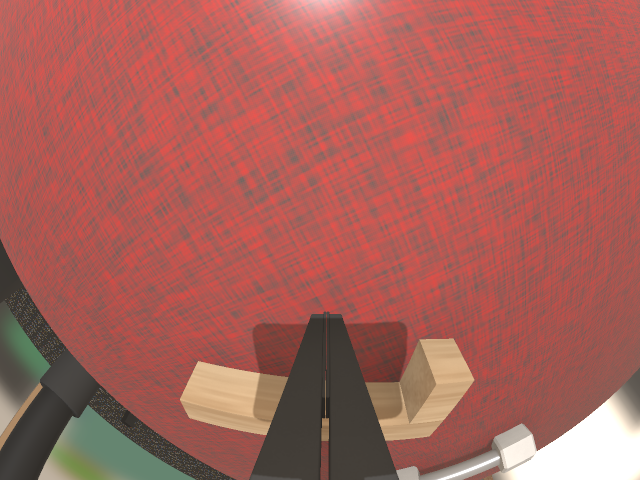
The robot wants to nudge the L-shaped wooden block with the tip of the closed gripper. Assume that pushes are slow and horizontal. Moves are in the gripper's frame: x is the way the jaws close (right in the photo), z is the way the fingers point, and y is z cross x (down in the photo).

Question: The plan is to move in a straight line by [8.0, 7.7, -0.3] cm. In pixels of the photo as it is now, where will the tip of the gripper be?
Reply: [442, 401]

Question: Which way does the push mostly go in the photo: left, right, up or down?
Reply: right

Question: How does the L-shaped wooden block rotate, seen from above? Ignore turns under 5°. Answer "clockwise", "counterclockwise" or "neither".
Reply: clockwise
